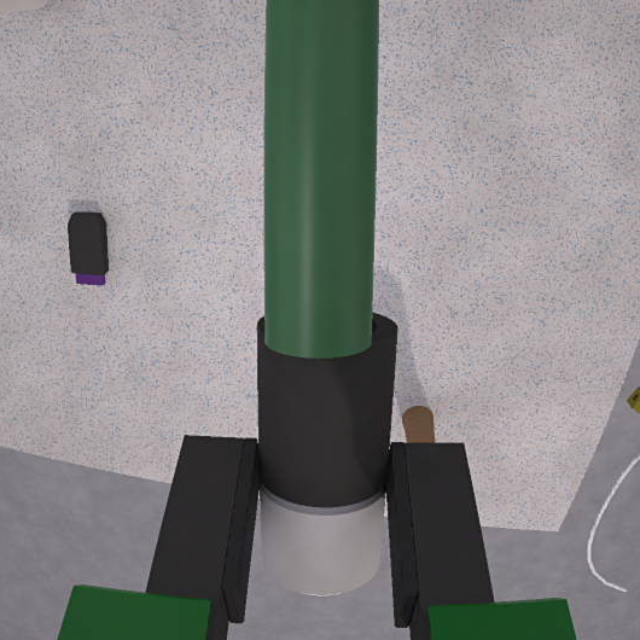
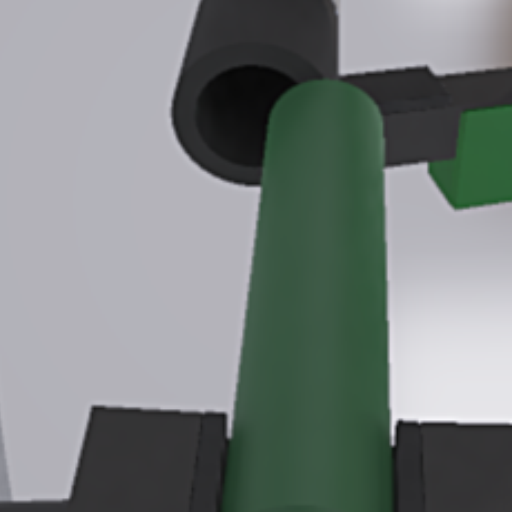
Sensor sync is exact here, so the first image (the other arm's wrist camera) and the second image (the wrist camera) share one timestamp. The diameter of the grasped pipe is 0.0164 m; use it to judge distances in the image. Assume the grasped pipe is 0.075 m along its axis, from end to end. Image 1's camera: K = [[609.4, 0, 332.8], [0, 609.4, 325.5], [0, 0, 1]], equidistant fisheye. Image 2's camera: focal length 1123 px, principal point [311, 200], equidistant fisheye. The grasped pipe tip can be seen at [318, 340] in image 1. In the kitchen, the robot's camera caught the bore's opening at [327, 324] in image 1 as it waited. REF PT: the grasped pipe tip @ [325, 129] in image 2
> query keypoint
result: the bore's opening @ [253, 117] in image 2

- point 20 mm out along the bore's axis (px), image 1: [330, 206]
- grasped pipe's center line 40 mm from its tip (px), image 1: [321, 74]
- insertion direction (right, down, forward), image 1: [-0.03, 0.96, 0.28]
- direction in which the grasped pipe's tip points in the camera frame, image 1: [-0.02, 0.96, 0.28]
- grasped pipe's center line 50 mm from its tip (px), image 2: [314, 376]
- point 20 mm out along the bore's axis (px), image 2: [242, 196]
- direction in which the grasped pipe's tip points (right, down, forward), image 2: [0.04, -0.58, 0.81]
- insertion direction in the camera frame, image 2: [0.03, -0.57, 0.82]
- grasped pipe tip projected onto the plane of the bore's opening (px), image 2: [325, 128]
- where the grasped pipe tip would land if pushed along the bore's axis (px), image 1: [318, 342]
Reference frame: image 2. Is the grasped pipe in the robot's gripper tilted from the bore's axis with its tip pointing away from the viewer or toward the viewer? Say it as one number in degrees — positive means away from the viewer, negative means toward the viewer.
-1
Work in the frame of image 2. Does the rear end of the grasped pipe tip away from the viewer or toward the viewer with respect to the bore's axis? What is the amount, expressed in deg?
away, 1 deg
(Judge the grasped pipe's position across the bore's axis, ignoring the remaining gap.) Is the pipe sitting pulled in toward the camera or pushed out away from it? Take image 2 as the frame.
Pushed out away from the camera, 0.7 mm.
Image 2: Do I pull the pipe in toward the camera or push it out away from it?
Pull it in toward the camera, 0.7 mm.
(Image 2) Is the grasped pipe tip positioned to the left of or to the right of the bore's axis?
right
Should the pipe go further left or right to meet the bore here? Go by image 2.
left
